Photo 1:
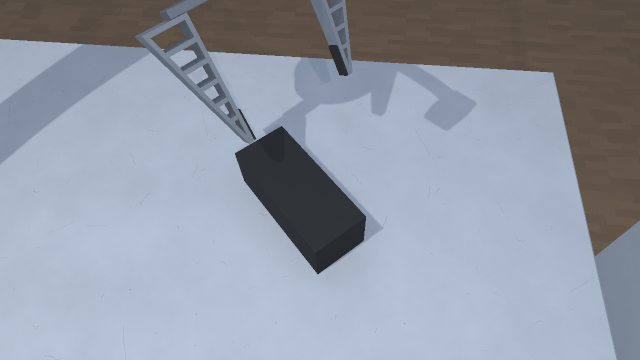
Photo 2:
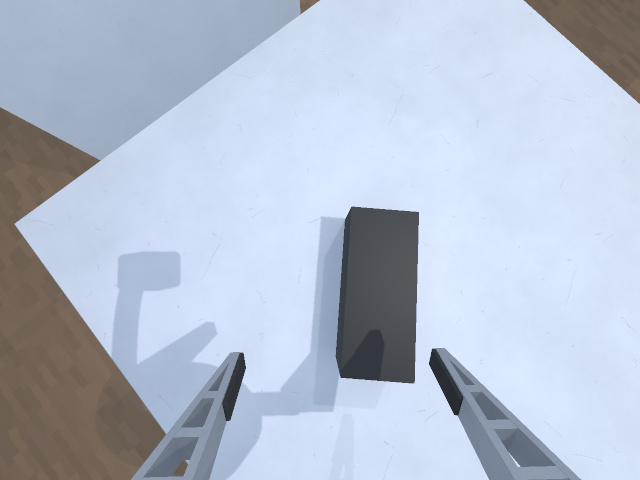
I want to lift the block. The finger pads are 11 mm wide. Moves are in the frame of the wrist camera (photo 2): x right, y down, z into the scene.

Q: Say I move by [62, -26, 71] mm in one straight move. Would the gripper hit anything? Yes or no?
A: Yes
